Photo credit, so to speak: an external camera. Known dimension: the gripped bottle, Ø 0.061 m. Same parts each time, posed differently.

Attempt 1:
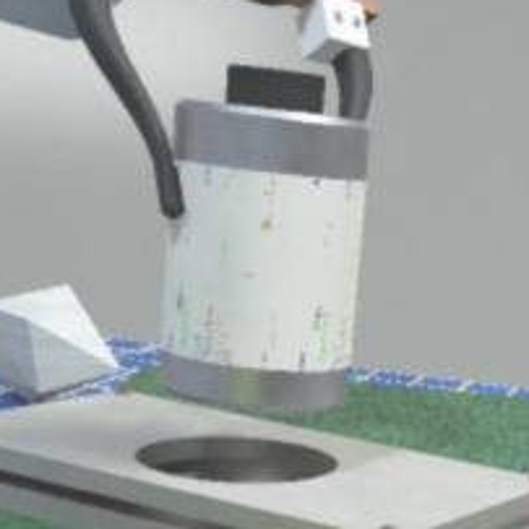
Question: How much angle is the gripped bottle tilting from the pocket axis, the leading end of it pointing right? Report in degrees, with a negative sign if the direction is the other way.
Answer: -2.3

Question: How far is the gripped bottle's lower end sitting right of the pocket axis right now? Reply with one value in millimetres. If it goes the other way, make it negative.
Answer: 4.6
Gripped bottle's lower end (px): [253, 395]
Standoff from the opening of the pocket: 22.5 mm

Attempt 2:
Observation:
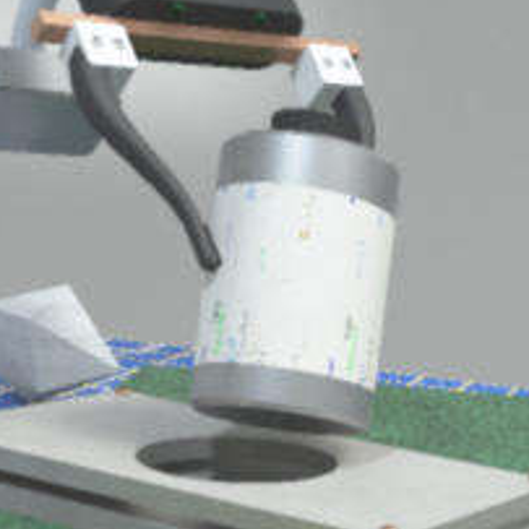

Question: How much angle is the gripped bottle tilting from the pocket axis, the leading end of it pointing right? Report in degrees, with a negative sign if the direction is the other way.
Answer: -5.3

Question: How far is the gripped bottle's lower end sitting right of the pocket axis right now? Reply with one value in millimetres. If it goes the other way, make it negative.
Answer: 13.4
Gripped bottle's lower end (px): [279, 420]
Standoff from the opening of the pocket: 11.8 mm

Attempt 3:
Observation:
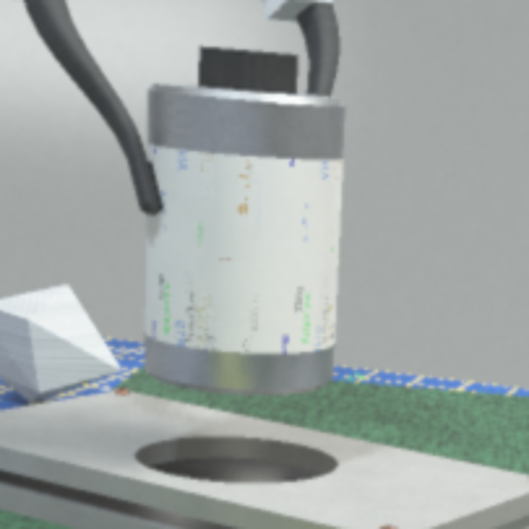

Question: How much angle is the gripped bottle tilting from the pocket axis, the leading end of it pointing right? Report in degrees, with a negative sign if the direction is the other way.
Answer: 0.0

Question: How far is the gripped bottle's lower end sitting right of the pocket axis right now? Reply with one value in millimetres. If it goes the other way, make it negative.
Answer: 0.0
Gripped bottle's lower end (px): [239, 377]
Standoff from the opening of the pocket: 27.4 mm

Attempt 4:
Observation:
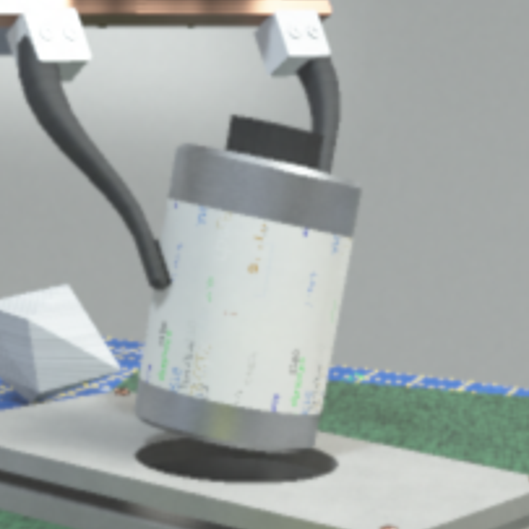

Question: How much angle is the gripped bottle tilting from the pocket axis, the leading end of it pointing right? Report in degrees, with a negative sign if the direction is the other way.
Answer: -8.1

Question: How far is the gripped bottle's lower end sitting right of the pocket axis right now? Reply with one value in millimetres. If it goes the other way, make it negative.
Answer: -4.5
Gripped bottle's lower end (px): [224, 433]
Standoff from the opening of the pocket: 6.4 mm

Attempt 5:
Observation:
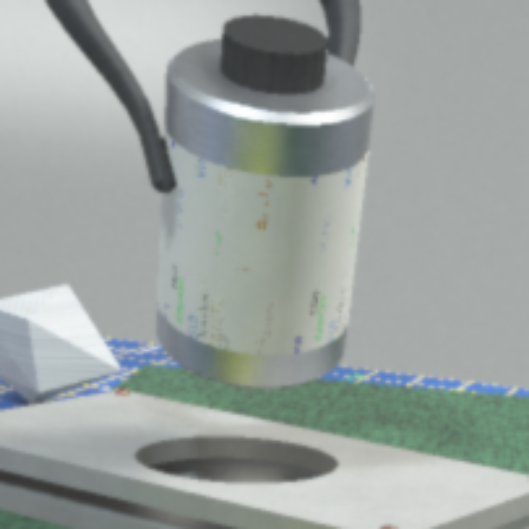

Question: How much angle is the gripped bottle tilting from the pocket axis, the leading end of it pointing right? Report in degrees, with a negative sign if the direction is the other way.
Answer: -2.4

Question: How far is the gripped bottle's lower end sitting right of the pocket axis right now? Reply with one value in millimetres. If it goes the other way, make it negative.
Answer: 3.4
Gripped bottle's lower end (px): [251, 343]
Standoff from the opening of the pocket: 38.8 mm

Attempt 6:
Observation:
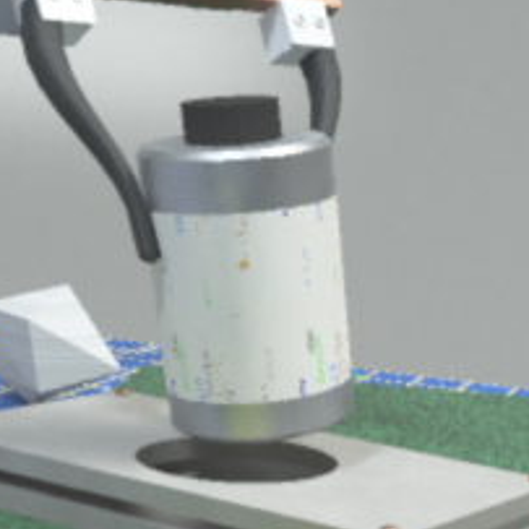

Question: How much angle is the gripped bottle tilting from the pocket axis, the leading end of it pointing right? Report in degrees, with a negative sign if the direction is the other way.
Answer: 7.7

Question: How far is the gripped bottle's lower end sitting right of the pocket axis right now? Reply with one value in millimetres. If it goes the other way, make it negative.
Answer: 8.2
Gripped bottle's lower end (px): [263, 417]
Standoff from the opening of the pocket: 13.3 mm

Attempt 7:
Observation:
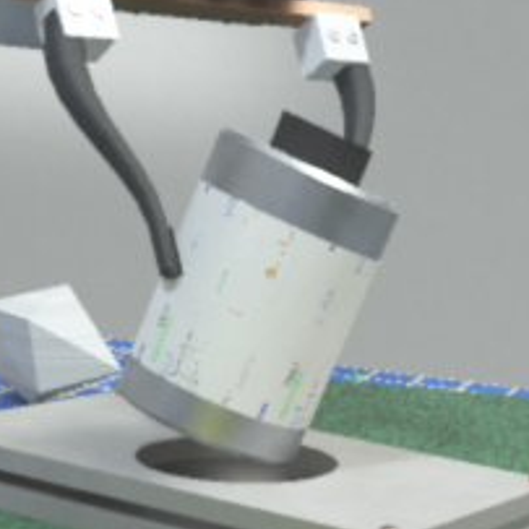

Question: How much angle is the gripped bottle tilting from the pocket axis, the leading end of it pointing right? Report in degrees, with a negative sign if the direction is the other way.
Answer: -20.6

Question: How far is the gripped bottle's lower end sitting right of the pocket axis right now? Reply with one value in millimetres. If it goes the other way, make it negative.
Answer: -10.8
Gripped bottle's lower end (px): [205, 426]
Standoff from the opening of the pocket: 12.1 mm
